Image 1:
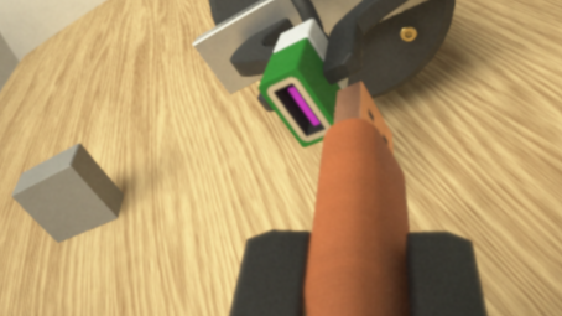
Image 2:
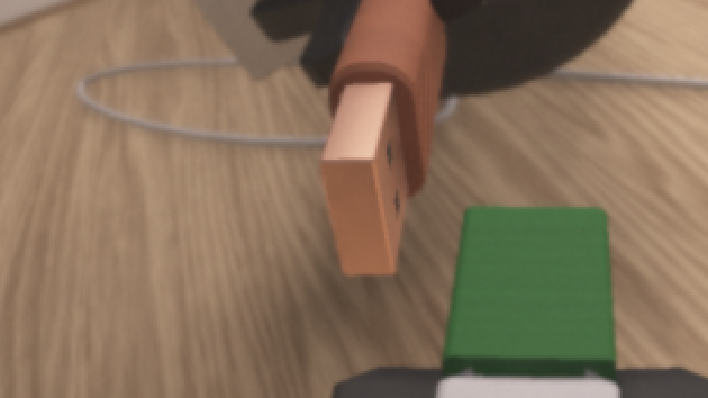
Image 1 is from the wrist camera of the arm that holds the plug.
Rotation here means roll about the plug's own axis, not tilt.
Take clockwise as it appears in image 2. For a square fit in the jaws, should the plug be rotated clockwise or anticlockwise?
anticlockwise
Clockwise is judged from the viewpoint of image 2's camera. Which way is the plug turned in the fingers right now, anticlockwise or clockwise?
clockwise
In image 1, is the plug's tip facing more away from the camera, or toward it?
away
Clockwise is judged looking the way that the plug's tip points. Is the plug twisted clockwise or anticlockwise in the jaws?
anticlockwise
